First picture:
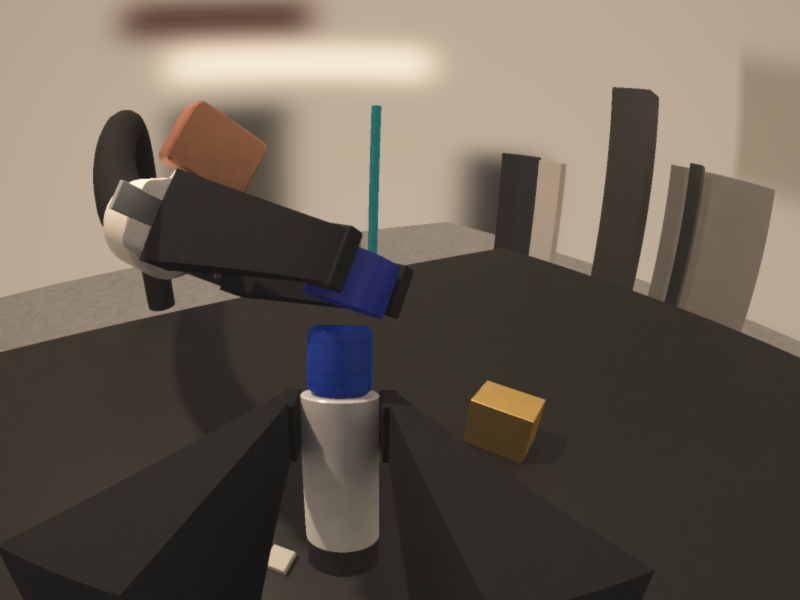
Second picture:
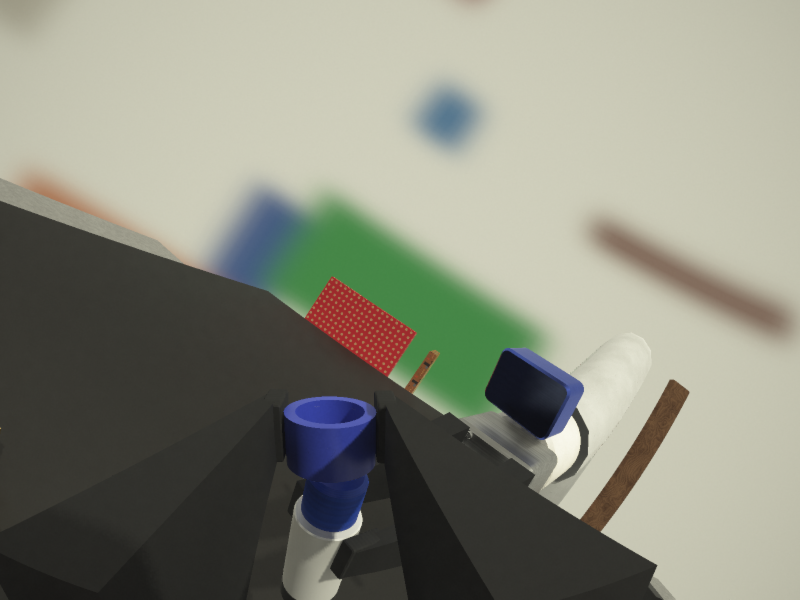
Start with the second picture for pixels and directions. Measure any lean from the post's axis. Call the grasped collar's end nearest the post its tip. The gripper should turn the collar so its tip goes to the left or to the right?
So the tip goes to the left.
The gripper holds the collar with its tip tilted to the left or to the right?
The tip is tilted to the right.
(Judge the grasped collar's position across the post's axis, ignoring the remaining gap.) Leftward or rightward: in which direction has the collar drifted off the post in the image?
Leftward
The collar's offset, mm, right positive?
-3.8 mm
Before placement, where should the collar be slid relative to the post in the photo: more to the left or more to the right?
It should be slid more to the right.
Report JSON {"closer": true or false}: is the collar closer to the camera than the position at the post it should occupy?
{"closer": true}
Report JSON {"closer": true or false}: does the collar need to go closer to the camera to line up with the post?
{"closer": false}
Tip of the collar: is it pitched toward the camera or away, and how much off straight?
Toward, 13°
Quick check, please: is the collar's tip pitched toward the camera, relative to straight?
Yes
